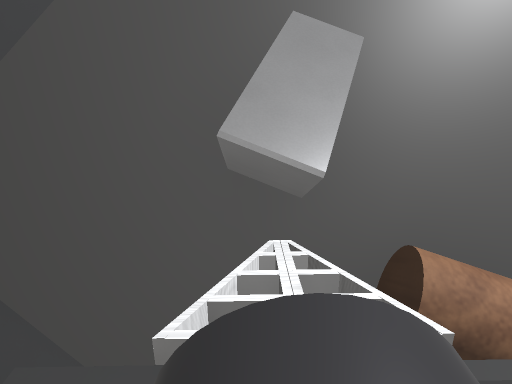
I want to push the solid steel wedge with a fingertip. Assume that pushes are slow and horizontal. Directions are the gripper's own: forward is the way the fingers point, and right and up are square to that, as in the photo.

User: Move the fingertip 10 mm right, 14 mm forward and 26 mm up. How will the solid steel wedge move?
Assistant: It slides, and turns counterclockwise by about 10° (seen from above).
